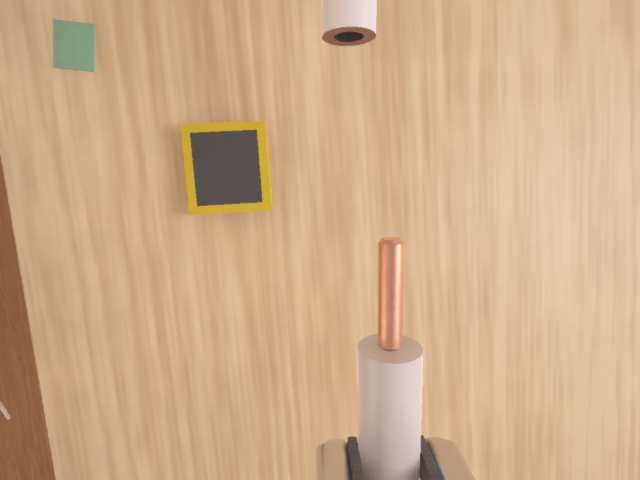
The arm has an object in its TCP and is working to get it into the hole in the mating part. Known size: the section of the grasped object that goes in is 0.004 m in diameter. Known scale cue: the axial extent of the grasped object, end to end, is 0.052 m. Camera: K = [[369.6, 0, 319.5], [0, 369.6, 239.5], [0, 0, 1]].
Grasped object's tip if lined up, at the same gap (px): x=348, y=237
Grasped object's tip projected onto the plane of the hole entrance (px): x=396, y=32
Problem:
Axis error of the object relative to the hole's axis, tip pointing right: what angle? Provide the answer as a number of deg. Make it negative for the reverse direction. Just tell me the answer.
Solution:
-1
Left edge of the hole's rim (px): x=333, y=37
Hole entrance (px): x=348, y=36
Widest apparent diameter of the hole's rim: 30 px
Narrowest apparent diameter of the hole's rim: 11 px
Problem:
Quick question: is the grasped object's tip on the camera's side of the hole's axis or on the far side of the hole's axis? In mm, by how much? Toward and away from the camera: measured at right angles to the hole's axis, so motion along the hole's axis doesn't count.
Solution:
0 mm
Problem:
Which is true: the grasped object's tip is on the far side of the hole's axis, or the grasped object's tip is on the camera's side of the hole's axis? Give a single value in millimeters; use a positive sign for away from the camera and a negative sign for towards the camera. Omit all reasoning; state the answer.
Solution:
0
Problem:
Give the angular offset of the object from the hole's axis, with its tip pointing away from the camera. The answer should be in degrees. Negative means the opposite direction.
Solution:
0
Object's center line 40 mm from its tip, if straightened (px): x=385, y=465
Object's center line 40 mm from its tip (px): x=388, y=464
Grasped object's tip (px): x=391, y=238
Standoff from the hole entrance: 29 mm
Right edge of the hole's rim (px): x=364, y=35
